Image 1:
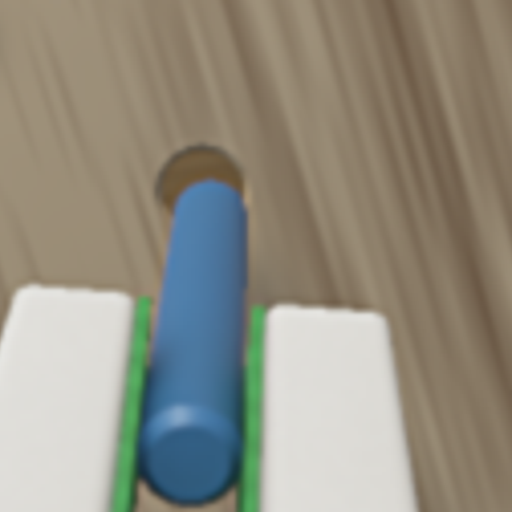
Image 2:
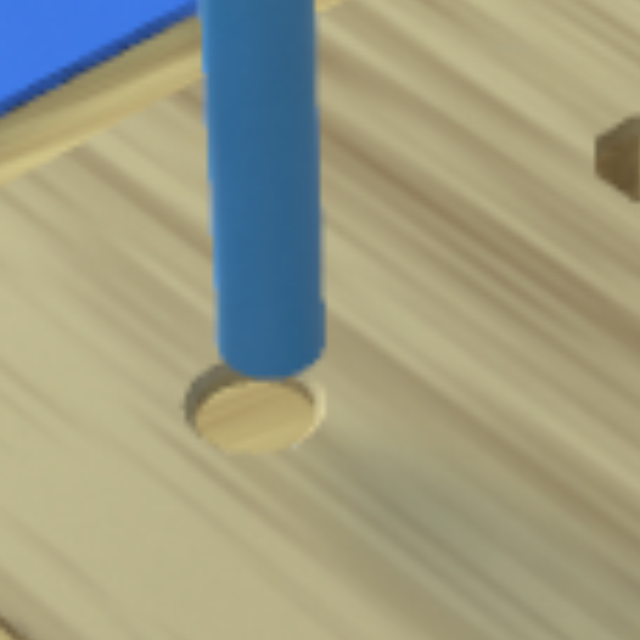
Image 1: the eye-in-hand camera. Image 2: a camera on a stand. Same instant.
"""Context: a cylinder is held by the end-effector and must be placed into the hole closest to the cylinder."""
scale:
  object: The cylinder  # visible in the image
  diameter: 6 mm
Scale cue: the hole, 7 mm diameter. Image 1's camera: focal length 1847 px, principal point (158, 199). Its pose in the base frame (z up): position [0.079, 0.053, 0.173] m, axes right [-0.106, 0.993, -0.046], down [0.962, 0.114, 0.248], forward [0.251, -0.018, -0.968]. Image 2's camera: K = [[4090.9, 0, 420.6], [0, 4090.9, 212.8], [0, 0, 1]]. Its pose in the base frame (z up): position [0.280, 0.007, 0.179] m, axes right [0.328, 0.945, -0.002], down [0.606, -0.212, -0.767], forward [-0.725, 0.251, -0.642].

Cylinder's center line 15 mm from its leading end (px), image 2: (263, 143)
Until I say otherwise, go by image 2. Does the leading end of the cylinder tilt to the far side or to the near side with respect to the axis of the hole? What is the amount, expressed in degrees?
0 deg
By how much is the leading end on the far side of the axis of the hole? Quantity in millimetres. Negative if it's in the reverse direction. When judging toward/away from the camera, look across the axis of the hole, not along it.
-0.5
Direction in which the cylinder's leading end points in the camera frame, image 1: [0.05, -0.25, 0.97]
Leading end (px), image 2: (271, 353)
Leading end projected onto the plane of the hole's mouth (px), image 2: (273, 409)
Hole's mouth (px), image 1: (202, 191)
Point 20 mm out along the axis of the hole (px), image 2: (244, 126)
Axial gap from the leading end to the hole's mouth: 4.2 mm
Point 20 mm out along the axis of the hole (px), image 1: (196, 258)
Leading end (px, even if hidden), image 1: (211, 214)
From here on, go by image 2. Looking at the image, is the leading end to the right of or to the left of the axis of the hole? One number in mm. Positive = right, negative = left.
1.0
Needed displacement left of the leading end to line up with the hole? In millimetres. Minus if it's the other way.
1.0
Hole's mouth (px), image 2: (255, 404)
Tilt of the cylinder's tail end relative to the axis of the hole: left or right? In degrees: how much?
0 deg
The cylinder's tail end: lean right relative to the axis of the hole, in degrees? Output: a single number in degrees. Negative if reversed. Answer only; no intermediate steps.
0
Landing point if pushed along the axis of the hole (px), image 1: (212, 201)
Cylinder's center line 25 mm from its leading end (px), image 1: (202, 307)
